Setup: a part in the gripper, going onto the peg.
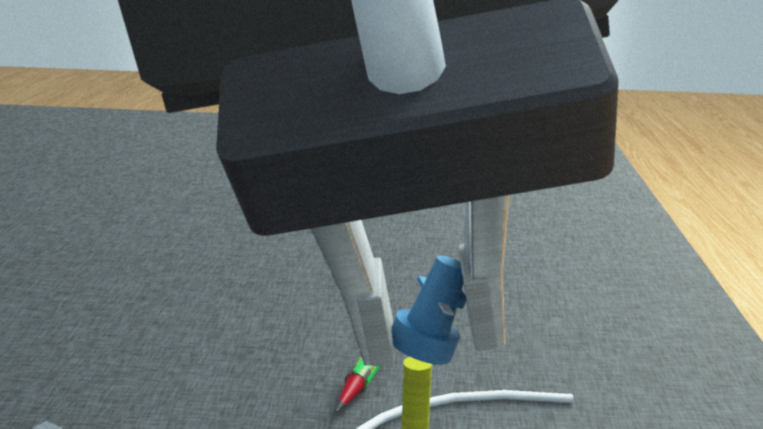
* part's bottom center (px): (419, 348)
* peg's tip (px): (417, 362)
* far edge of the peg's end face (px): (418, 356)
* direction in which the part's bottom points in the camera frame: [-0.33, 0.92, 0.23]
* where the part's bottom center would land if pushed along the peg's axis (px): (418, 380)

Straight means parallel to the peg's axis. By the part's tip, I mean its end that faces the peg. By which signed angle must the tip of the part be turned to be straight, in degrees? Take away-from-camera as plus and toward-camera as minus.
+7.0°

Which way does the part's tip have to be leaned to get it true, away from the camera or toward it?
Away

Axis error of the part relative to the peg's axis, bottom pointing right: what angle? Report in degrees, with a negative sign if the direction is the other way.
-17.2

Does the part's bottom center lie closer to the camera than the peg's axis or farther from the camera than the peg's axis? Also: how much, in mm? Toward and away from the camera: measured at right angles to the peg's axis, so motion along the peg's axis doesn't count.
closer, 10.9 mm

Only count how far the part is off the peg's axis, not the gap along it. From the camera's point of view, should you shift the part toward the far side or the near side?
The far side
